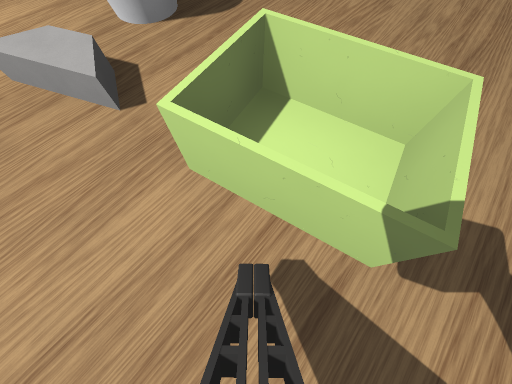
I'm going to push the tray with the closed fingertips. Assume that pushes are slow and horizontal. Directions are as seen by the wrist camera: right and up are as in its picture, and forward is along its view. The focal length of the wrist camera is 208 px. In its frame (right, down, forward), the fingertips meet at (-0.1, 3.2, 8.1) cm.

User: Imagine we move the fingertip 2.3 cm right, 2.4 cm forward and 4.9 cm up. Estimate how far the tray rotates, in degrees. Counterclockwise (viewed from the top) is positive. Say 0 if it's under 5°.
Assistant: 0

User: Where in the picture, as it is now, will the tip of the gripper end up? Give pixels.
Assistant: (299, 158)

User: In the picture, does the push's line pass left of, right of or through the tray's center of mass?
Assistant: Through it

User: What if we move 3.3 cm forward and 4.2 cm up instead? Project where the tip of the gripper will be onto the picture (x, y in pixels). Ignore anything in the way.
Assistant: (254, 174)

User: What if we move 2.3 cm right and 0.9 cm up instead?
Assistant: (312, 250)

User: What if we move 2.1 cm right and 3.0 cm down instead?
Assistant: (306, 351)

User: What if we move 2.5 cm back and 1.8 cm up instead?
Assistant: (252, 245)
